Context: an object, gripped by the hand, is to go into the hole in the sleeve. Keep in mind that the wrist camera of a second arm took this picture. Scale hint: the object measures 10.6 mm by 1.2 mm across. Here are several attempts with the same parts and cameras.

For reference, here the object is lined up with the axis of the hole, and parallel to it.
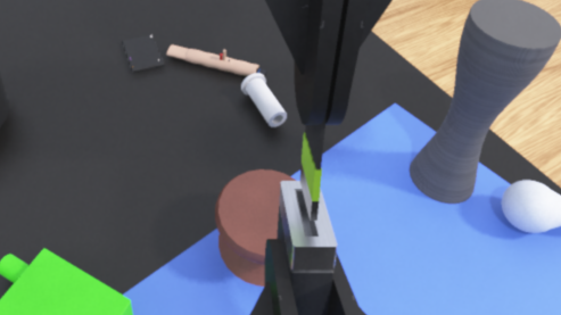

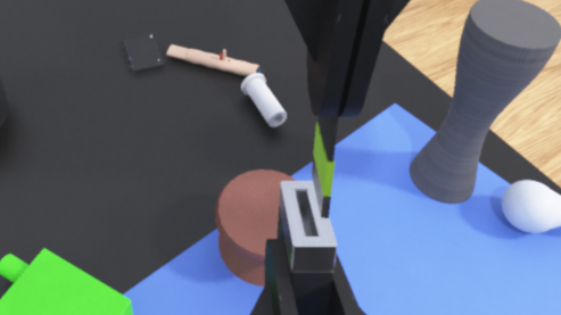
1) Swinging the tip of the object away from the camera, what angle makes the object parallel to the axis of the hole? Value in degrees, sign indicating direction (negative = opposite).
0

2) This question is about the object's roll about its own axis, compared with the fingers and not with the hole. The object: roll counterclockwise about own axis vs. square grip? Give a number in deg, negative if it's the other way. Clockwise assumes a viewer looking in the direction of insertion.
0

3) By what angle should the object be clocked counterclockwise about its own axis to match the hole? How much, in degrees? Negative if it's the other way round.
3

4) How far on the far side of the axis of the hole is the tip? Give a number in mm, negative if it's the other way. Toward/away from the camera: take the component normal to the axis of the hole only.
-5.7
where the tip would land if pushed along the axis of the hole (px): (315, 236)

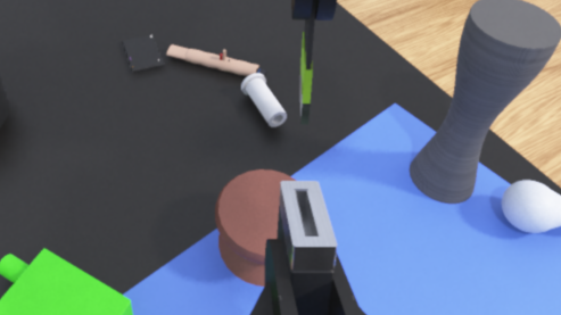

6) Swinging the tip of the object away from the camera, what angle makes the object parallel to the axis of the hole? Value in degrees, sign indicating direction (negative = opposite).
-9

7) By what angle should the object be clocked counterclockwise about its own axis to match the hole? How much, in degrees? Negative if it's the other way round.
8

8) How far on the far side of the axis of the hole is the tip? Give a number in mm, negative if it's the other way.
0.3
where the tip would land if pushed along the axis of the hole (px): (295, 208)

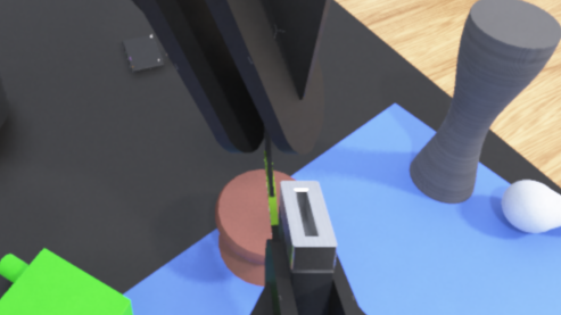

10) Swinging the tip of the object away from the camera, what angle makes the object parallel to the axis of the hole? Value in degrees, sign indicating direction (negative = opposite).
-7

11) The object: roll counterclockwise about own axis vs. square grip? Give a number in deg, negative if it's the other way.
24

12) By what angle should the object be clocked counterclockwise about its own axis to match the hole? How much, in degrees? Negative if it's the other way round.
2

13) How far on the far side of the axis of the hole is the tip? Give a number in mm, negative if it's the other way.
-3.4
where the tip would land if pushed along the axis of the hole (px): (273, 220)

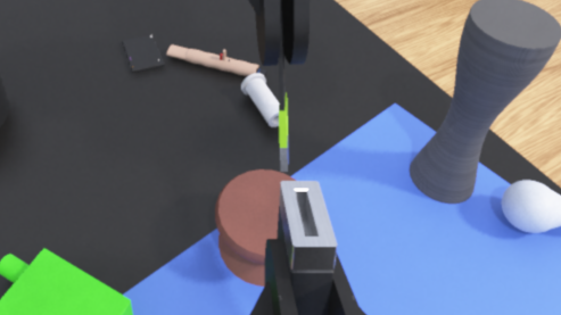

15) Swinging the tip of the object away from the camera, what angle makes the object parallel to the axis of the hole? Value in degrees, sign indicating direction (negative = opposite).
13

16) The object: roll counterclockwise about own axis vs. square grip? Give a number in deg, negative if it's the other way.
-9

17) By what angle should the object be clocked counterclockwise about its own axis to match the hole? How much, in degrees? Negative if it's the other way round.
9
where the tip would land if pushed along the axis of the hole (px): (281, 208)

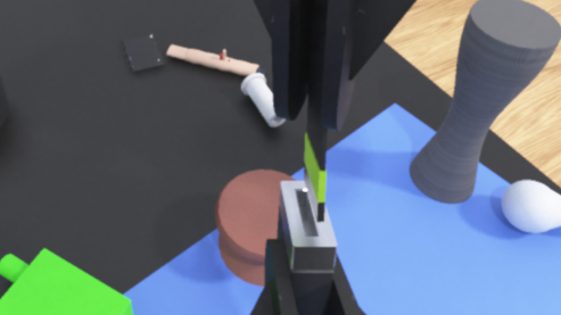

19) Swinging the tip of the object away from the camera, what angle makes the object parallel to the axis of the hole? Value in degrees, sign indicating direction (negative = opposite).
-1

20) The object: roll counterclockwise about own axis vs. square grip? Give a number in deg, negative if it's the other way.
26

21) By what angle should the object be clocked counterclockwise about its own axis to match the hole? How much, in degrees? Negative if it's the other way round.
-2

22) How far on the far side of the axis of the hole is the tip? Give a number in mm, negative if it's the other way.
-1.2
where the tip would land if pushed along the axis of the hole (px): (311, 216)

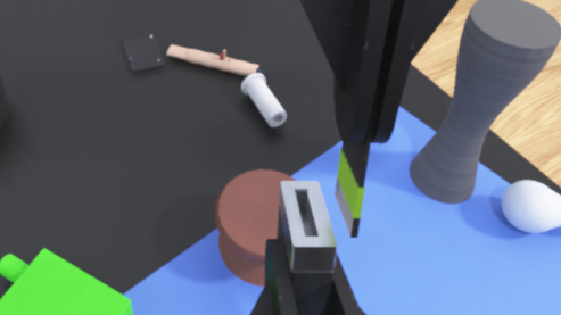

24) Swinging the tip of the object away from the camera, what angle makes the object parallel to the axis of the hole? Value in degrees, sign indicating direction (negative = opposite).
0

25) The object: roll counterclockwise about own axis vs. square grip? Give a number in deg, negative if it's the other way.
5

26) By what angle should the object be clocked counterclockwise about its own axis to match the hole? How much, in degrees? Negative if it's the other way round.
-2
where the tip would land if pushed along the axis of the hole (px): (345, 215)

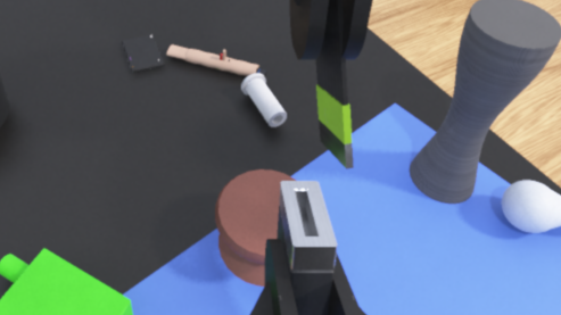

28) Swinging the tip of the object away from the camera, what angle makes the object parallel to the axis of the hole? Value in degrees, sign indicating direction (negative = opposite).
8

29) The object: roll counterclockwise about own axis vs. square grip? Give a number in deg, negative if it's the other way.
9

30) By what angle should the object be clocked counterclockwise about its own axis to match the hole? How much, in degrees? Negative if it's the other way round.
-10

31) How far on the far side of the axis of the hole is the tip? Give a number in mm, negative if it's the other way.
-2.4
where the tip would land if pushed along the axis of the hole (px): (327, 224)
